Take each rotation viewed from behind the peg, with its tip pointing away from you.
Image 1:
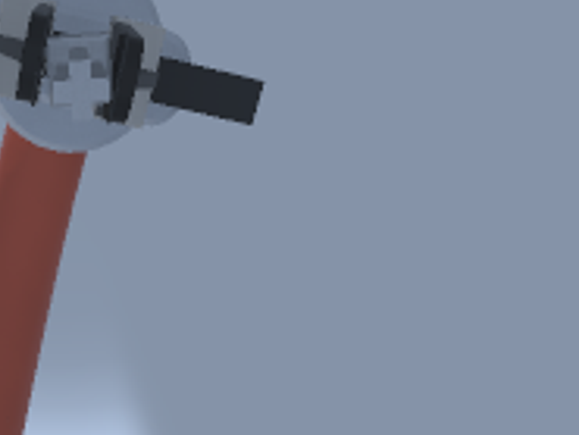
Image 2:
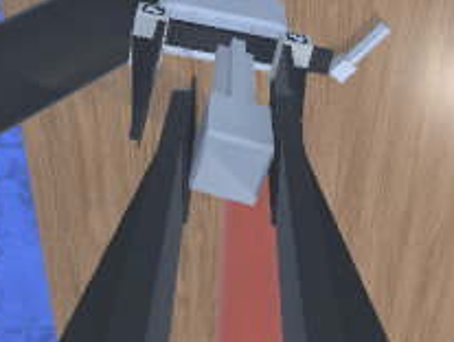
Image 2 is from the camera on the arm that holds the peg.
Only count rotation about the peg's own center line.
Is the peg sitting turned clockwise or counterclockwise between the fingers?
clockwise
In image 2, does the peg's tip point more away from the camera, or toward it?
away
